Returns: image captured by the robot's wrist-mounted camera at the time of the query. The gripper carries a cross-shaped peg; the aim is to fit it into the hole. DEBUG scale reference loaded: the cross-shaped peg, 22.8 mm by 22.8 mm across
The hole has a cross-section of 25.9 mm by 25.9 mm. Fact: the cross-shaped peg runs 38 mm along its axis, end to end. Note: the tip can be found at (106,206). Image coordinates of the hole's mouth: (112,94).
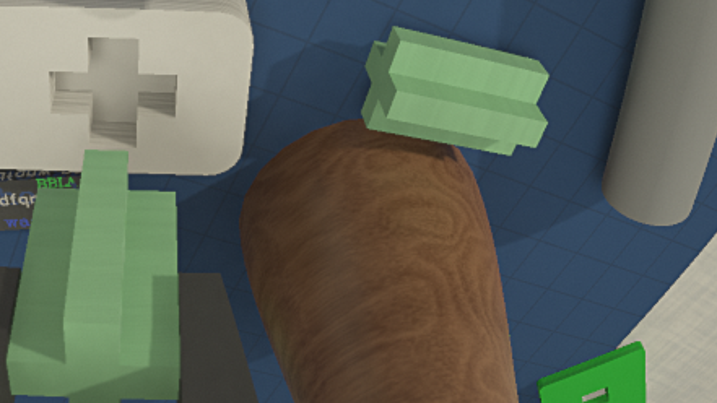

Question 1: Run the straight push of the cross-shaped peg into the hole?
Yes. It's lined up and straight, so slide it straight in.
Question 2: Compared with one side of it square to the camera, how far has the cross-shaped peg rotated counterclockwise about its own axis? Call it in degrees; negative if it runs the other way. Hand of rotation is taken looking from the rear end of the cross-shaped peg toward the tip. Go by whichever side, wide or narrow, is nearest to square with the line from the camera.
4
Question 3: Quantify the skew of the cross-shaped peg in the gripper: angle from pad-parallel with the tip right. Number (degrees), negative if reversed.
0
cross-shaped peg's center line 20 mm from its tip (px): (100,289)
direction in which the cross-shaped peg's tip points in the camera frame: [-0.04, -0.58, 0.82]
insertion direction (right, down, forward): [-0.04, -0.58, 0.81]
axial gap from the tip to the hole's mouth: 37 mm
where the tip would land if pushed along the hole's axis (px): (116,92)
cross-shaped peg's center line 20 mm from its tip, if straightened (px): (99,290)
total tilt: 0°
